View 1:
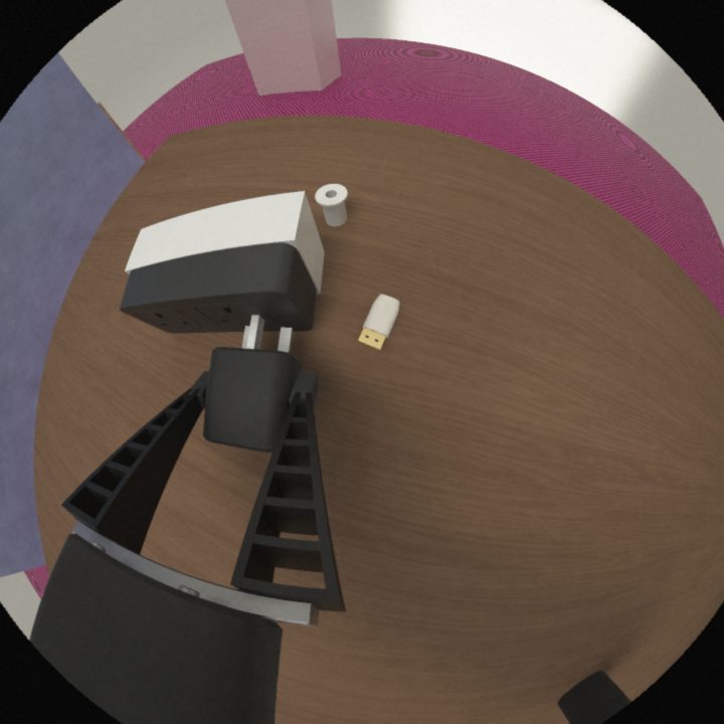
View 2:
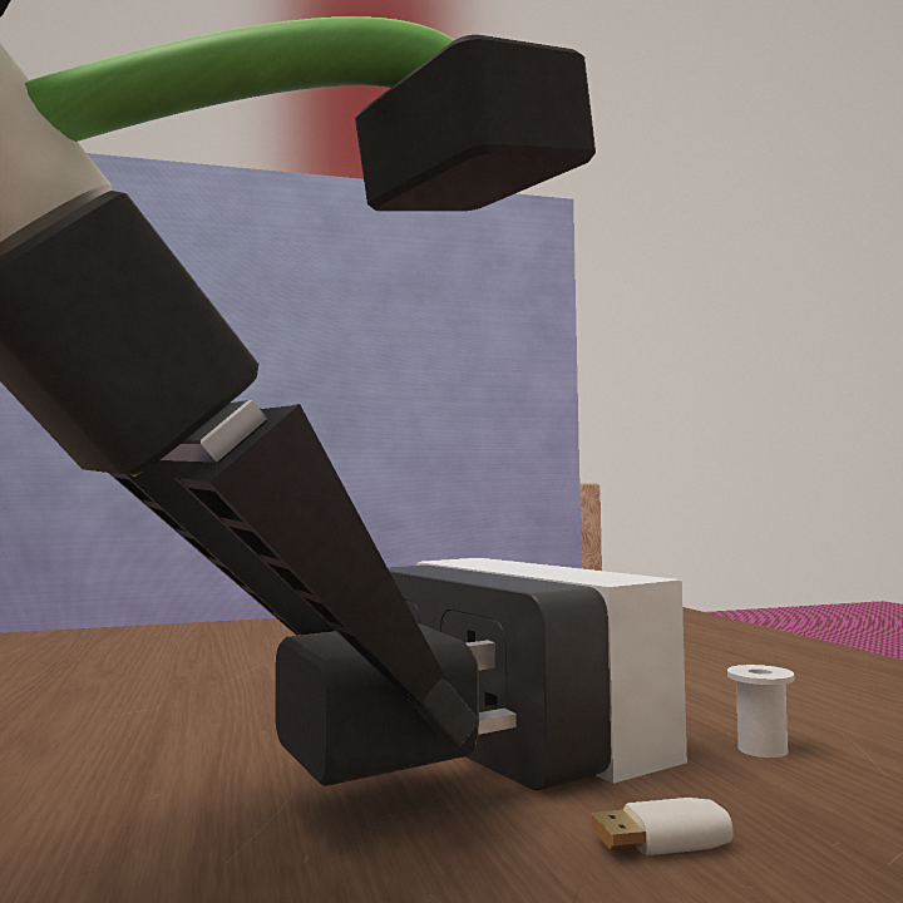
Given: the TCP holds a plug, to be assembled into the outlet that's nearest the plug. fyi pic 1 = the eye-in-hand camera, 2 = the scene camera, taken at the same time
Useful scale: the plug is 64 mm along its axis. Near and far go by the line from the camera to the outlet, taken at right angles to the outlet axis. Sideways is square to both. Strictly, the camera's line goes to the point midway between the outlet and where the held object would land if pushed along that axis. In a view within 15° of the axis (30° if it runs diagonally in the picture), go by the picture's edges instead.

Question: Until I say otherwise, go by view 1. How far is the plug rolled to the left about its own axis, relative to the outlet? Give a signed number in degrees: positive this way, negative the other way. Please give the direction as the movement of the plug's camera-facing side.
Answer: -3
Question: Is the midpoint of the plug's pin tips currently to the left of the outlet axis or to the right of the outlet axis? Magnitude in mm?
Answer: right, 15.8 mm
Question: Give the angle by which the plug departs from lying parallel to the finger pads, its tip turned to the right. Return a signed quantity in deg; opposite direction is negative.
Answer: 4
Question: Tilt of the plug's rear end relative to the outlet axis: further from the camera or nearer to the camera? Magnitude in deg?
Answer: further, 1 deg
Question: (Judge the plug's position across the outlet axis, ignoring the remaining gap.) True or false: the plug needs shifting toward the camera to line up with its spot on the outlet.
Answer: False
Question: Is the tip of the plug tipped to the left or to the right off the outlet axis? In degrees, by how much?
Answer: right, 2 deg
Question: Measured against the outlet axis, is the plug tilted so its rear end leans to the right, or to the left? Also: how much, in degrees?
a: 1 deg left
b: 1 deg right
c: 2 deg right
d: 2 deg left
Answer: d
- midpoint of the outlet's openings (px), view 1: (236, 315)
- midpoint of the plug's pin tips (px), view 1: (263, 321)
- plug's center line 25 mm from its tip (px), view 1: (256, 367)
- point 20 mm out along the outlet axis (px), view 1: (230, 350)
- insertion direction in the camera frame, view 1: [0.03, -0.98, 0.18]
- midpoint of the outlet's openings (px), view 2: (471, 666)
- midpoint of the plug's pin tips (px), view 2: (492, 677)
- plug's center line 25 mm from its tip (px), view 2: (423, 688)
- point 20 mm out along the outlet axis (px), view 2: (421, 673)
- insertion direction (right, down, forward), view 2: [0.85, 0.02, 0.53]
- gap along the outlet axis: 4.2 mm
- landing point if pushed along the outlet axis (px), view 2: (503, 675)
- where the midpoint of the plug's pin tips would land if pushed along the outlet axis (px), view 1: (264, 314)
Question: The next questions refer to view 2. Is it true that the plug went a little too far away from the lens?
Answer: No
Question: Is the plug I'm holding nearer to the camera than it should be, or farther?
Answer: It's nearer than it should be.
